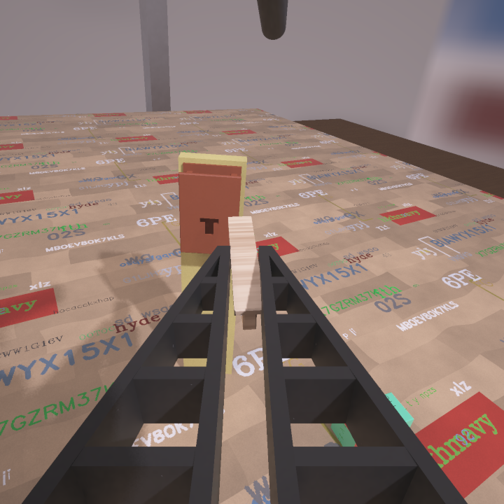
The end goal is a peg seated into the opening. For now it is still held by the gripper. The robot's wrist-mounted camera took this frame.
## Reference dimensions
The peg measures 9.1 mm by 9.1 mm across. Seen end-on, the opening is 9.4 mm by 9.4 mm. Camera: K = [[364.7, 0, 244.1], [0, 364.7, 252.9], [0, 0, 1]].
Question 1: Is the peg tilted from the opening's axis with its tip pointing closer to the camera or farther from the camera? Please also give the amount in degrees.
closer, 7°
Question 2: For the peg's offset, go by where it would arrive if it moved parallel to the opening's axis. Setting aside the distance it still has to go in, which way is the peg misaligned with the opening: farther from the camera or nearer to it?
Nearer
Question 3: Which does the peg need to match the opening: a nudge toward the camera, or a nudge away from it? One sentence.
It needs a nudge away from the camera.
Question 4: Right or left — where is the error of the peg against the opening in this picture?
Right
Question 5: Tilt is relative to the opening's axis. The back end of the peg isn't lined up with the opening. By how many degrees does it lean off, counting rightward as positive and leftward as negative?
+5°
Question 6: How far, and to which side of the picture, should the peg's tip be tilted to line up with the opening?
5° to the right
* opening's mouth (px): (209, 227)
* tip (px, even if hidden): (239, 225)
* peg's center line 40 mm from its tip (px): (247, 298)
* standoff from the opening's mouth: 32.0 mm
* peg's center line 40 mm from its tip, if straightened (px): (238, 285)
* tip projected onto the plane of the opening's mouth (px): (240, 194)
